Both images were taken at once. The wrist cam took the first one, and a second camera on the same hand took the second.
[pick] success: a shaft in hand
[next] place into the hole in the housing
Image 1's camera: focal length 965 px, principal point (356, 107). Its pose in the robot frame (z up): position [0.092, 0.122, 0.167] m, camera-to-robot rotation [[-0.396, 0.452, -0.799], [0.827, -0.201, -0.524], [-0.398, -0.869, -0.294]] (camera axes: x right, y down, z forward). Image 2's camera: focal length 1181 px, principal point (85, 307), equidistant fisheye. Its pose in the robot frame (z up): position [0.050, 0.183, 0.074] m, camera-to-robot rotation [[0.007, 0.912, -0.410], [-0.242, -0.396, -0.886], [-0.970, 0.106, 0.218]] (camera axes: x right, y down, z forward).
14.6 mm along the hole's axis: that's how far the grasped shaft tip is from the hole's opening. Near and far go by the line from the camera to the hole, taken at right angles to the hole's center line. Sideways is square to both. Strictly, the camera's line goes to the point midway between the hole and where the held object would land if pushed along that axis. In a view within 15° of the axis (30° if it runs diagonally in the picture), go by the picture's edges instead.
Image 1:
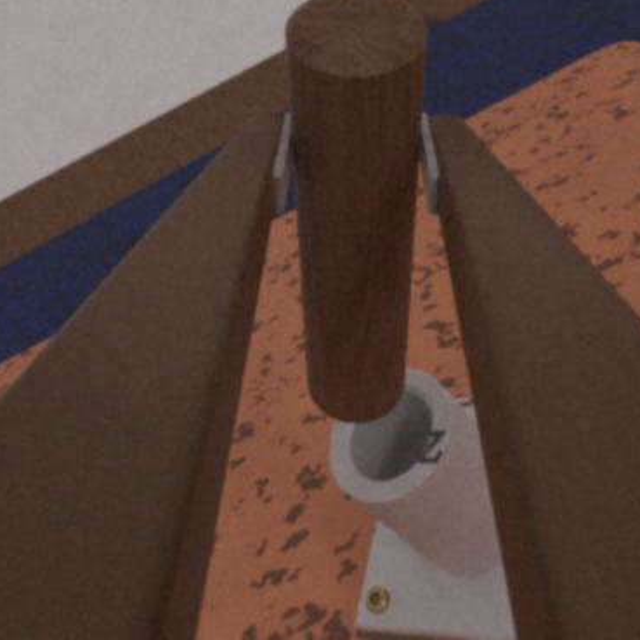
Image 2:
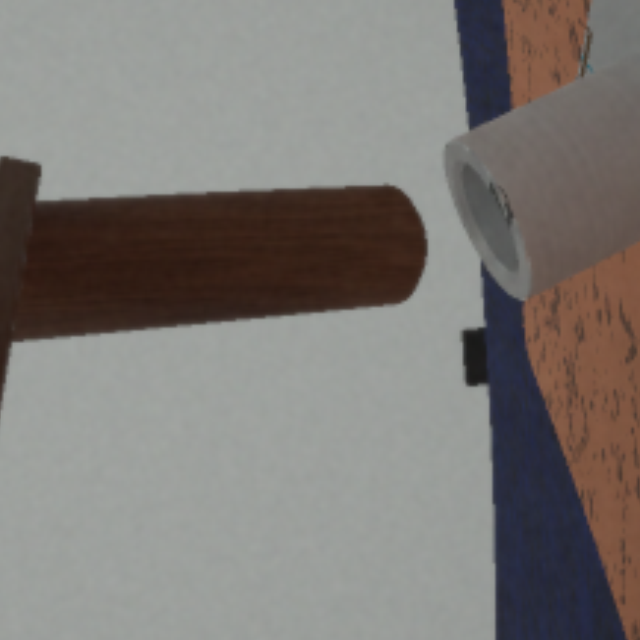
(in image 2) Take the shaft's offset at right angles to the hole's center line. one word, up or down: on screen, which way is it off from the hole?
up
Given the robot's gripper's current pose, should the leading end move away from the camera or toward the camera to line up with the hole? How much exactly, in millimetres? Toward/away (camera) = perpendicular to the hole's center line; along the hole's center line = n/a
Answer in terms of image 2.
Toward, 0.6 mm
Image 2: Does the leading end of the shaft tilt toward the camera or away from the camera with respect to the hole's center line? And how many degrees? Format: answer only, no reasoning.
Away, 26 degrees
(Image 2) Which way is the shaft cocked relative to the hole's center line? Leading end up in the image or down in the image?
Down
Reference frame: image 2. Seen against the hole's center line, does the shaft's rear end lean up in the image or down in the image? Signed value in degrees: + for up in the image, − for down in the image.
17
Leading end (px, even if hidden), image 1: (356, 384)
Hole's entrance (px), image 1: (387, 431)
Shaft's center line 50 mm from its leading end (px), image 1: (356, 216)
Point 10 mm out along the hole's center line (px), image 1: (362, 408)
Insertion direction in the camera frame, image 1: [0.51, 0.65, 0.56]
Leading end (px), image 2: (398, 244)
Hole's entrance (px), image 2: (485, 221)
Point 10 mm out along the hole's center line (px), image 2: (432, 247)
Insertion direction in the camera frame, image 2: [0.90, -0.43, -0.06]
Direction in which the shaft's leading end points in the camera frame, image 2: [0.93, -0.08, 0.35]
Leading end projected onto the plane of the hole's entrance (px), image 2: (477, 206)
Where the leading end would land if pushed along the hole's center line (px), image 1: (392, 418)
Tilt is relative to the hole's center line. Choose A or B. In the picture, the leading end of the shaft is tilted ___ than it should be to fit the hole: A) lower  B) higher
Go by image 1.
A
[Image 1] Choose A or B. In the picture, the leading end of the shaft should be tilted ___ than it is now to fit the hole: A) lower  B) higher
B
